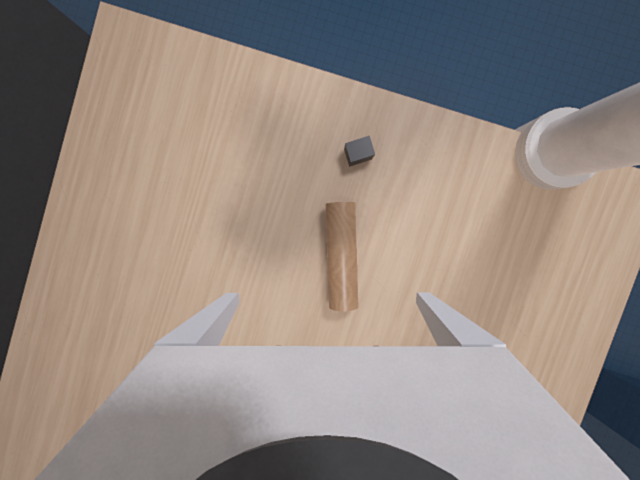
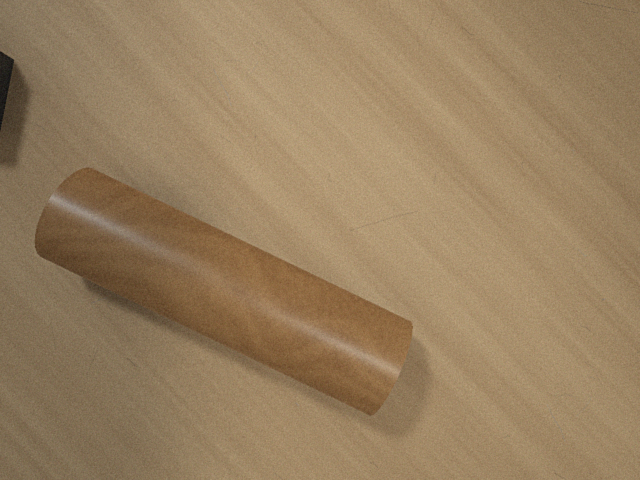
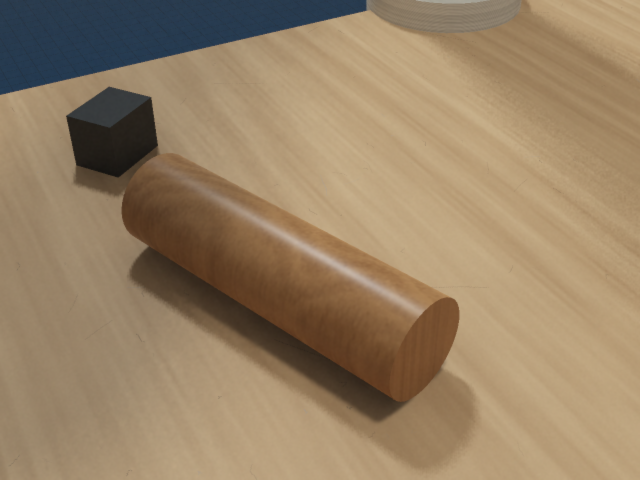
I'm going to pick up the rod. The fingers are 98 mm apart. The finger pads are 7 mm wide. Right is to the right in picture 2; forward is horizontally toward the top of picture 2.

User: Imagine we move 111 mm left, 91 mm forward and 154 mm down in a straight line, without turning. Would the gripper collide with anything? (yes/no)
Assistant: no
